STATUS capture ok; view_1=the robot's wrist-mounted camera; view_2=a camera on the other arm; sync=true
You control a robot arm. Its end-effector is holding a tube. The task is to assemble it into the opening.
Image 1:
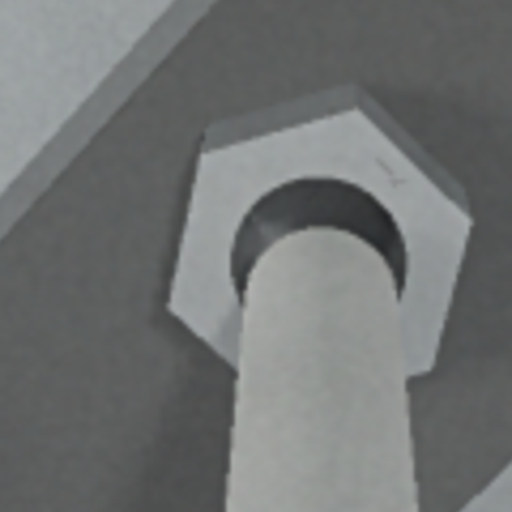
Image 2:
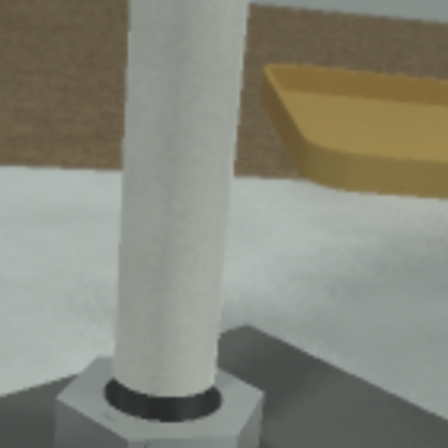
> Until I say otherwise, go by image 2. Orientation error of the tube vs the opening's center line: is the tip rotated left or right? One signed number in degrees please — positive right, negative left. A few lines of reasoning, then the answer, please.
Tip at (164, 374)
30 mm back along its center line: (181, 124)
If it were straight, that would be at (181, 124)
The difference has a component of 0.0 px left
At about 9.34 px/mm, that's 0.0 / 9.34 = 0.0 mm
Its rear end leans asin(0.0 / 30) = 0° that way
So: 0
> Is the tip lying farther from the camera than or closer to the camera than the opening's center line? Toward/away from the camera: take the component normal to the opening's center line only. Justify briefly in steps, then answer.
Image 2: tip at (164, 374), opening at (163, 394)
Image 1: tip at (321, 303), opening at (318, 265)
Let g be the gap along the axis, d the offset away from image 2's camera, and s the offset to the right in image 2
s ≈ 0.0 mm
In image 2 it looks 2.4 mm out along the axis: 0.9 g + 0.44 d = 2.4
In image 1 it looks 3.0 mm out along the axis: 0.28 g + 0.96 d + 0.05 s = 3.0
Solving: g = 1.3 mm, d = 2.7 mm
So: Farther
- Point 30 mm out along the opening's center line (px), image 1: (319, 389)
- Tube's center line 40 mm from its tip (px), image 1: (321, 487)
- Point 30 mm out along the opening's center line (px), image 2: (180, 143)
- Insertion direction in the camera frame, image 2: [-0.14, 0.87, 0.48]
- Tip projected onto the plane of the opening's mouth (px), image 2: (163, 385)
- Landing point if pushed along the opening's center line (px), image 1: (321, 298)
